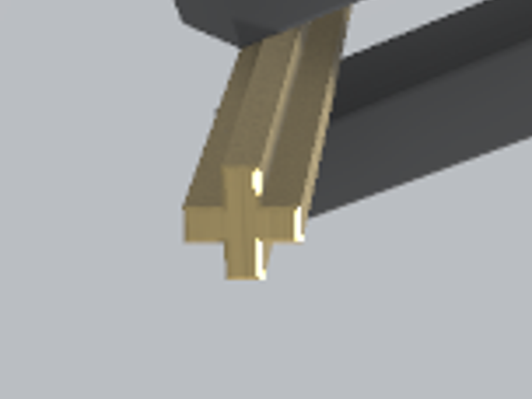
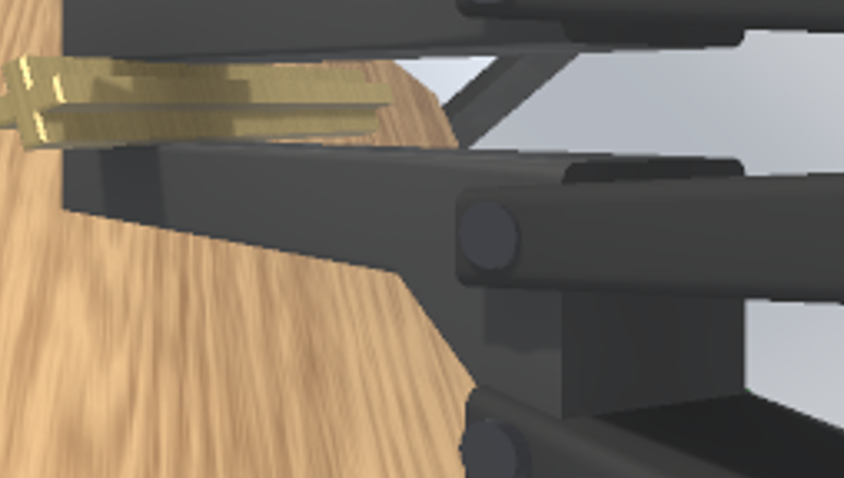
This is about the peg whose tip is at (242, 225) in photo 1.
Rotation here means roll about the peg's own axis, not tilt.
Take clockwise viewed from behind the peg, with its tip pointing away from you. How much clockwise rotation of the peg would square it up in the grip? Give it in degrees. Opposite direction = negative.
18
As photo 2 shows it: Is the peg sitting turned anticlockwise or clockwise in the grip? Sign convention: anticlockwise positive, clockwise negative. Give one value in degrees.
18
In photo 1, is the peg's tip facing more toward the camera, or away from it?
Toward
